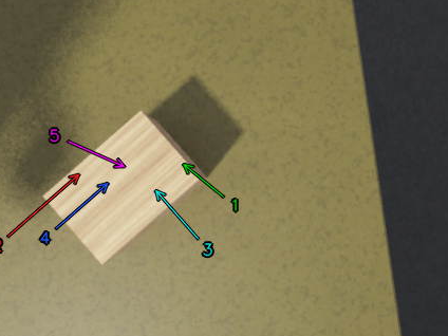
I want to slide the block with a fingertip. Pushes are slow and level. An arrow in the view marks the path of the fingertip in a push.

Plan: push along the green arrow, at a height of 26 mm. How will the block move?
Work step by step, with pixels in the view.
The push goes from (223, 196) to (184, 164).
In the view, it goes mostly left.
The center of mass is at (132, 186).
The push's line passes above the center of mass.
Pushing left, above the center of mass, turns it counterclockwise.
Answer: It slides, and turns counterclockwise by about 15° (seen from above).
